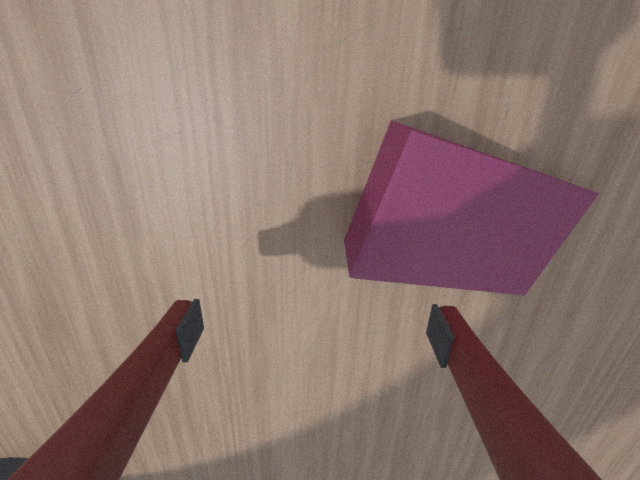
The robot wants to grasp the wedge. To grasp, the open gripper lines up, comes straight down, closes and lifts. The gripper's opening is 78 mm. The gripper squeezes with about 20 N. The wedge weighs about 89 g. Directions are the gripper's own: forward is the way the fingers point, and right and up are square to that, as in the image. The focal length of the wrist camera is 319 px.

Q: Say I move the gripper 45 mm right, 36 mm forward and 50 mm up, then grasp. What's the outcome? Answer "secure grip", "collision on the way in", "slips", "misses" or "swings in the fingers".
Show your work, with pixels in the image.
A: Open fingertips: (336, 148) and (542, 153)
Their height above the table: 13 mm
Way in: clear.
The fingers overlap it by 20 mm from their tips.
They meet a corner or a slope.
That's too steep for friction to hold.
Answer: slips

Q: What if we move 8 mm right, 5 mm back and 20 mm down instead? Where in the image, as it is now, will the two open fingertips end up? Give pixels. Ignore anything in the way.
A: (226, 367) and (444, 371)

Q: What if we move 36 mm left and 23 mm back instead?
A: (43, 364) and (324, 370)

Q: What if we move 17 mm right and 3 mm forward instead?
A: (253, 309) and (474, 314)
